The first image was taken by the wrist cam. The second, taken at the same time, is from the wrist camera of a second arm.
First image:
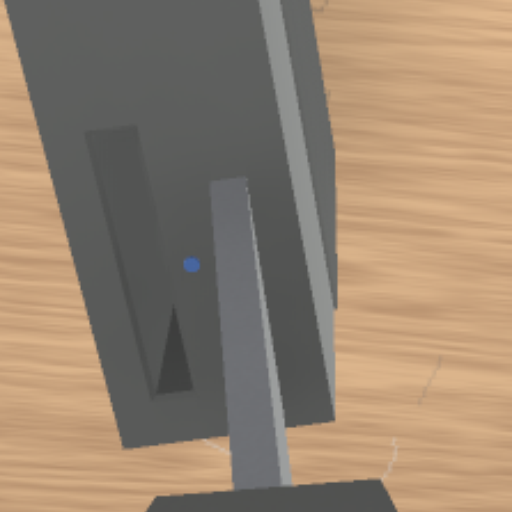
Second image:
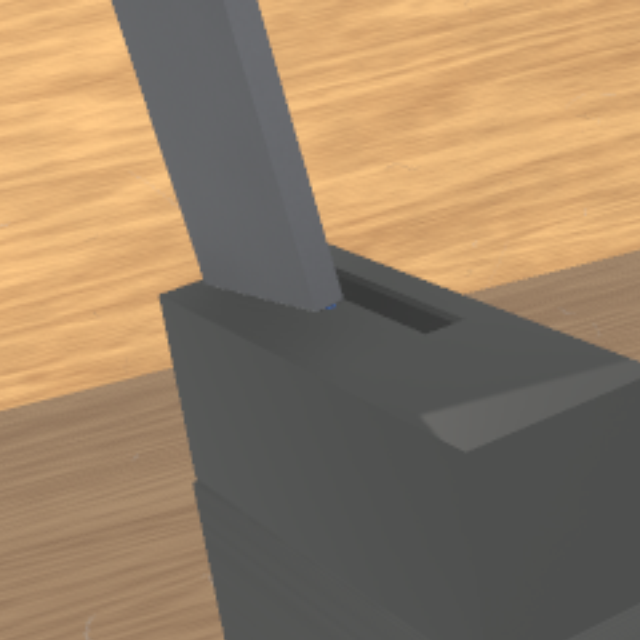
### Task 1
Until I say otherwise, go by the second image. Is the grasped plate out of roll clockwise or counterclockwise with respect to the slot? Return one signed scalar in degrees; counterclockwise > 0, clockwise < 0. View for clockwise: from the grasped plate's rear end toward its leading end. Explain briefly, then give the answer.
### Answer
Across its leading end, its midline runs from (256, 298) to (282, 286)
Matched to the slot, that would run from (257, 298) to (282, 286)
So it's rolled about 2° clockwise
Final answer: -2
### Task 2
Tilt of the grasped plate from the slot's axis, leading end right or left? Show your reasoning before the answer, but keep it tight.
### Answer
Leading end at (269, 292)
30 mm back along its center line: (201, 72)
If it were straight, that would be at (233, 68)
The difference has a component of 33.4 px left
At about 7.76 px/mm, that's 33.4 / 7.76 = 4.3 mm
Its rear end leans asin(4.3 / 30) = 8° that way, so its leading end points right
Final answer: Right
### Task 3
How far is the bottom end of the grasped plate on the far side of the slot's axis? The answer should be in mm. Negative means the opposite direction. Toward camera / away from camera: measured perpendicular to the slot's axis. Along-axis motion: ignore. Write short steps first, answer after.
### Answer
The second image: leading end at (269, 292), slot at (365, 293)
The first image: leading end at (248, 302), slot at (144, 270)
Let g be the gap along the axis, d the offset away from the second image's camera, and s the offset to the right in the second image
s ≈ -13.1 mm
In the second image it looks 2.0 mm out along the axis: 0.94 g + 0.34 d + 0.01 s = 2.0
In the first image it looks 0.8 mm out along the axis: 0.47 g + 0.88 d - 0.08 s = 0.8
Solving: g = 2.9 mm, d = -1.8 mm
Final answer: -1.8
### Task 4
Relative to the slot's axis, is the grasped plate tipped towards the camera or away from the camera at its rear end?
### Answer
Away
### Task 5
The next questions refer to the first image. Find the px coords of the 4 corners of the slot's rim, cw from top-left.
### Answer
(90, 136), (132, 130), (193, 392), (155, 397)
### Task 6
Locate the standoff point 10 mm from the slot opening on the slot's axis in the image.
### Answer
(134, 309)
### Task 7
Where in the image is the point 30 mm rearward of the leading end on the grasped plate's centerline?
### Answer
(265, 466)
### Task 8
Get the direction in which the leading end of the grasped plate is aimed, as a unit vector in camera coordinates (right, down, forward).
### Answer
[-0.13, -0.57, 0.81]
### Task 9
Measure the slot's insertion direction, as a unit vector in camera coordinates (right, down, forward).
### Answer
[-0.02, -0.46, 0.89]
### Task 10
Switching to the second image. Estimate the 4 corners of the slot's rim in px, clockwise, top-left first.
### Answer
(283, 270), (311, 260), (457, 319), (426, 331)
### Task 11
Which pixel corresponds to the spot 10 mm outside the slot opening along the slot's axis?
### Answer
(356, 223)
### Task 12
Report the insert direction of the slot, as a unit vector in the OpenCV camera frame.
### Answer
[0.15, 0.83, 0.54]
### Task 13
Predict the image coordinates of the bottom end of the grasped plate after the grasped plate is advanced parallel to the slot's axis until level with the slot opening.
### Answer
(272, 312)
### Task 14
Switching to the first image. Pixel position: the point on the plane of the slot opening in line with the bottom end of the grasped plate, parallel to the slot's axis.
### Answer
(249, 291)
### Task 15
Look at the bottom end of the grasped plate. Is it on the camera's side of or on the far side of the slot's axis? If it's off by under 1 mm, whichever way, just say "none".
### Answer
none
